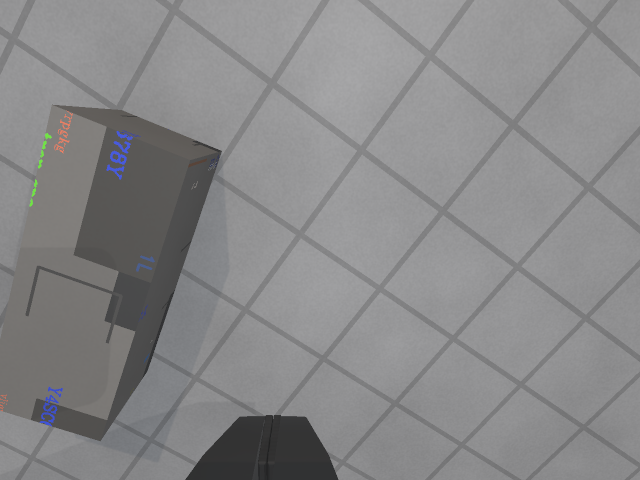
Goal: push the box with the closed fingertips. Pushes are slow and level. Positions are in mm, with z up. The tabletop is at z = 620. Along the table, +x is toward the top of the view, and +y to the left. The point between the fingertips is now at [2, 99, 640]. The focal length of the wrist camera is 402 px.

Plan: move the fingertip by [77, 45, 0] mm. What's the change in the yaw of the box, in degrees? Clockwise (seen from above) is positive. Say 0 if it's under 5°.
-37
